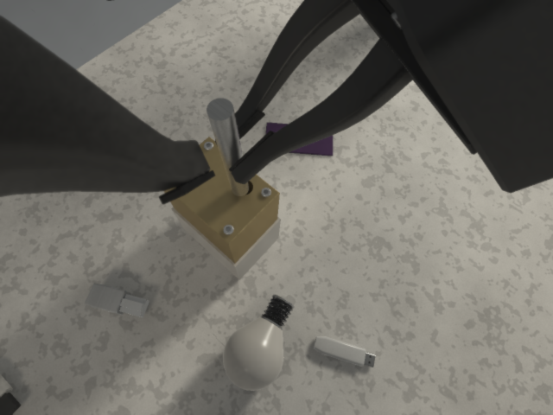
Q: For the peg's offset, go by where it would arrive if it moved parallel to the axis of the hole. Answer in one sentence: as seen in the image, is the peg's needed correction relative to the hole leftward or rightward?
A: Its needed correction is rightward.

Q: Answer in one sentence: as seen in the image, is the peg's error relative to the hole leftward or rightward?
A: Its error is leftward.

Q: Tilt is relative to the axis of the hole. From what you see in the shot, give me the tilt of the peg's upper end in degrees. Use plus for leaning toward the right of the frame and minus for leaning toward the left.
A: -2°

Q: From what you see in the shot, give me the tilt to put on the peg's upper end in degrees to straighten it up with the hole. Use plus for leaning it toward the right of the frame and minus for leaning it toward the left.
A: 2°

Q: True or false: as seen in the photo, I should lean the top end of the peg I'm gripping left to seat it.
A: False

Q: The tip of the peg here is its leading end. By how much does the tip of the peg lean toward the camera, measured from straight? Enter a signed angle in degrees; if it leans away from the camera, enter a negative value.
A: -4°

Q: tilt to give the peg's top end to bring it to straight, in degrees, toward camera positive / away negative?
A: -4°

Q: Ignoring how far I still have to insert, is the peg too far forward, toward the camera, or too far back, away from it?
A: It's too far forward.

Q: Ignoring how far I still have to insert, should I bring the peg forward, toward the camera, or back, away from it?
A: I should bring it back.
